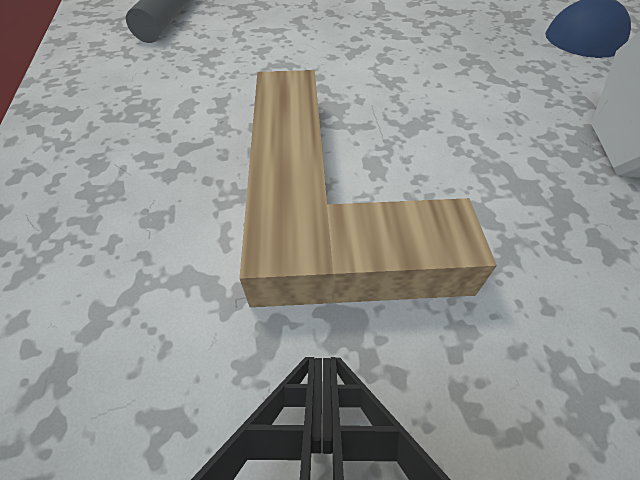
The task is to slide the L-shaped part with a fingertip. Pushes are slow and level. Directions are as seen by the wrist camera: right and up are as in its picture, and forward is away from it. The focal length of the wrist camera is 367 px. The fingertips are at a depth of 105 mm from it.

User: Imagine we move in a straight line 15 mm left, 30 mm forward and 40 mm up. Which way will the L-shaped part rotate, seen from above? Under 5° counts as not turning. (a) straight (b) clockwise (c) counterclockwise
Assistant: b
